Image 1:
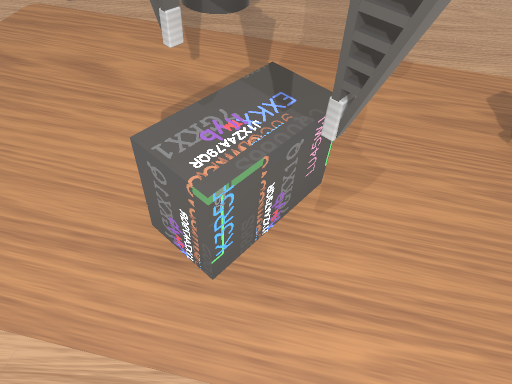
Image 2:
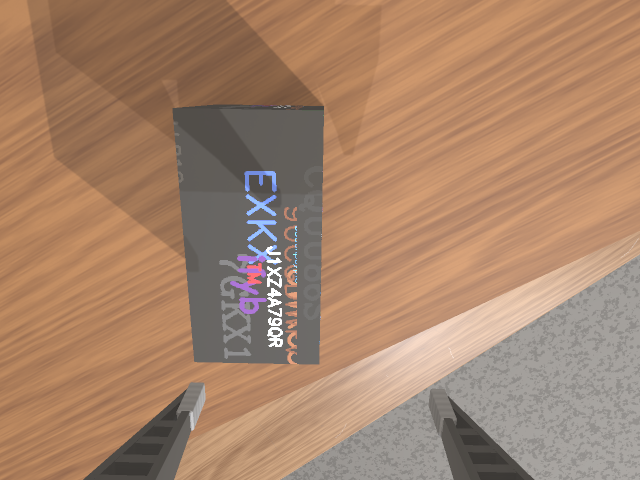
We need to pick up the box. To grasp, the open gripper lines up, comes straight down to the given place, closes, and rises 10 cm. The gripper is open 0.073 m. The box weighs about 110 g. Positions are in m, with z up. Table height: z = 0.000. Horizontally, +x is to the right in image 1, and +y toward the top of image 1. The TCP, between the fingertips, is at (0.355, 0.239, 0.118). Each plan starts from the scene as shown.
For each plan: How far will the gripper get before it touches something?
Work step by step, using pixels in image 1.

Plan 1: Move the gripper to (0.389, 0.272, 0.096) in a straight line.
Path of the gripper's tip: (243, 83) to (315, 89)
Height above the table: 0.118 m to 0.096 m
Nothing is in the way.
Answer: All the way

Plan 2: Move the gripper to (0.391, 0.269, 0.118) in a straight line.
Path of the gripper's tip: (243, 83) to (330, 48)
Height above the table: 0.118 m to 0.118 m
Nothing is in the way.
Answer: All the way
